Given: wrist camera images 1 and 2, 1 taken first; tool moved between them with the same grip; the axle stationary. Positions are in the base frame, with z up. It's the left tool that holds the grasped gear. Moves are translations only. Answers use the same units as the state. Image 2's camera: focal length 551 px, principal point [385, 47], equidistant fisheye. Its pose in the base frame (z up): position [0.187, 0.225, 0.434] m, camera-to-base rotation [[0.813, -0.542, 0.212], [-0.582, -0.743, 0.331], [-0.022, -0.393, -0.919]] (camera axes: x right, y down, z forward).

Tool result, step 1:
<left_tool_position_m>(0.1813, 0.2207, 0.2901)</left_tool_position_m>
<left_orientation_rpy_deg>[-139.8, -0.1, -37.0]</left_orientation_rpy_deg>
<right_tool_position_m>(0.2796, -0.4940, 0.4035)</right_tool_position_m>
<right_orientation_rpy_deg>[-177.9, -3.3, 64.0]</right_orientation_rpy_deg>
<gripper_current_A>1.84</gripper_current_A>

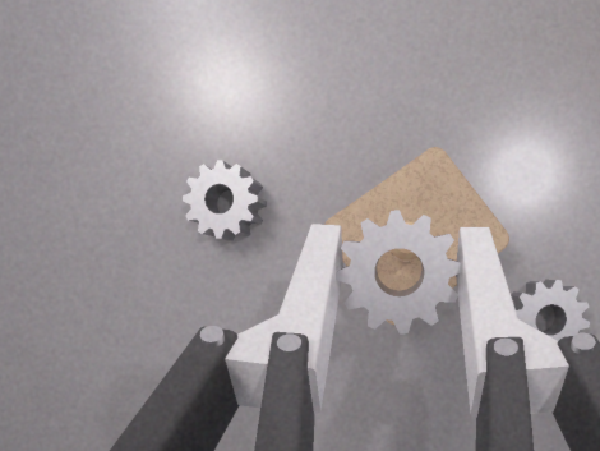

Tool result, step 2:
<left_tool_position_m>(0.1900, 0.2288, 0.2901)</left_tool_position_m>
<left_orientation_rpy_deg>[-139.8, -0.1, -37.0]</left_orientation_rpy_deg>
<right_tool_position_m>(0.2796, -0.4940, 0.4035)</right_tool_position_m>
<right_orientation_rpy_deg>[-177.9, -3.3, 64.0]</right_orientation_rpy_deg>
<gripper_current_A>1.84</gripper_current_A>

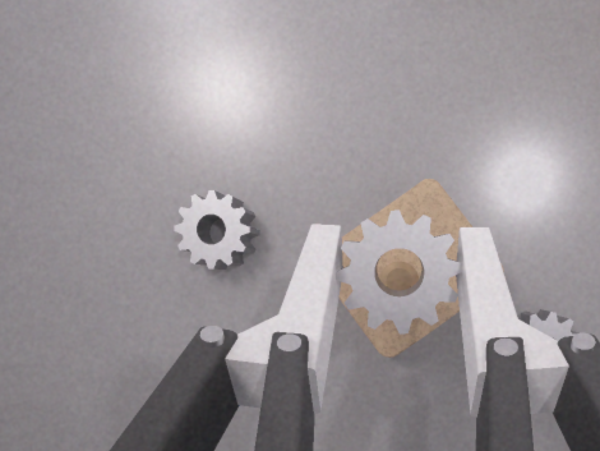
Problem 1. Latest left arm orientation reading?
[-139.8, -0.1, -37.0]
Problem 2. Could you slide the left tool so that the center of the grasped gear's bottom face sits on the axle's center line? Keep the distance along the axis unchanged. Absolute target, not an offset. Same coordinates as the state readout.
(0.1880, 0.2260, 0.2901)
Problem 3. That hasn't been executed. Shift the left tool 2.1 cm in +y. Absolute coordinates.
(0.1900, 0.2498, 0.2901)
